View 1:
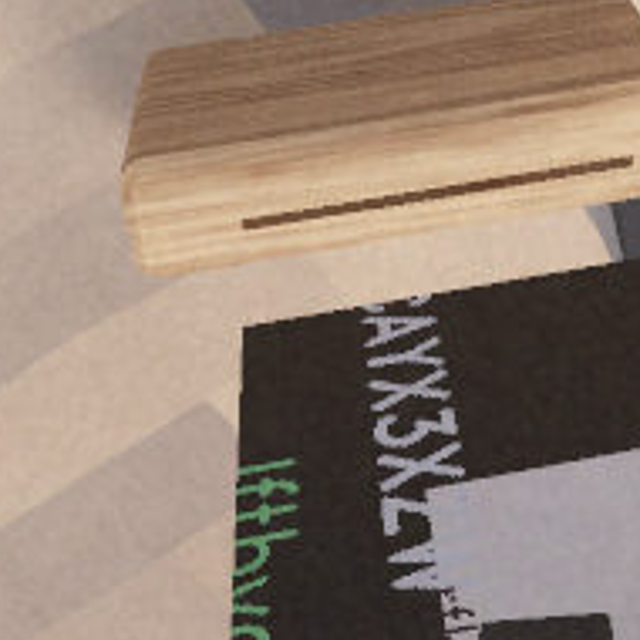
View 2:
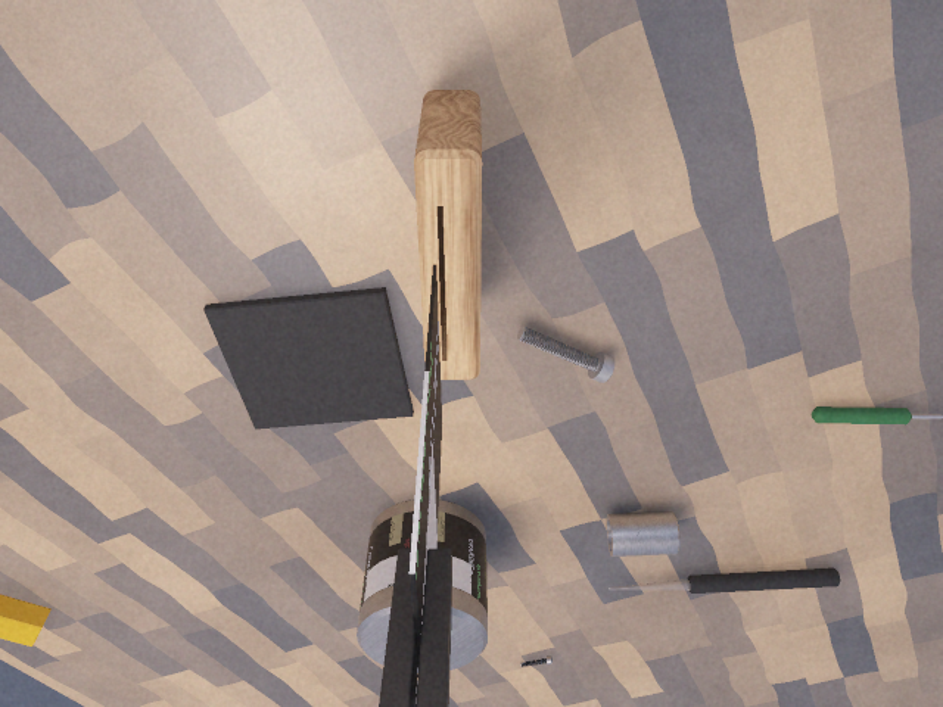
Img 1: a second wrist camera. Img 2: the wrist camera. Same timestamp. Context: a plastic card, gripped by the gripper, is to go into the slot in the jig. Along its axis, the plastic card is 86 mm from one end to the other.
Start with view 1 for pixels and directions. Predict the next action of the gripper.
It's lined up and straight, so slide it straight in.
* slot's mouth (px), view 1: (440, 192)
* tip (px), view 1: (464, 290)
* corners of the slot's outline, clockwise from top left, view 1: (245, 219), (628, 156), (629, 167), (247, 230)
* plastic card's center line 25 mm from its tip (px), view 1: (489, 399)
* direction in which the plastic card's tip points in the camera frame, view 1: [-0.17, -0.29, 0.94]
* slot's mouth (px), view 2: (442, 289)
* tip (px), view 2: (438, 350)
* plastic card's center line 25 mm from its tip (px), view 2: (434, 416)
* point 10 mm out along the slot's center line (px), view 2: (441, 309)
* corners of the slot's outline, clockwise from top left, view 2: (436, 208), (443, 208), (447, 359), (442, 359)
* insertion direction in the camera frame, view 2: [0.00, -0.63, 0.77]
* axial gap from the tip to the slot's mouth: 2.82 cm
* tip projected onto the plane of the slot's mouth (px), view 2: (441, 290)
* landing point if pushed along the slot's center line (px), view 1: (442, 194)
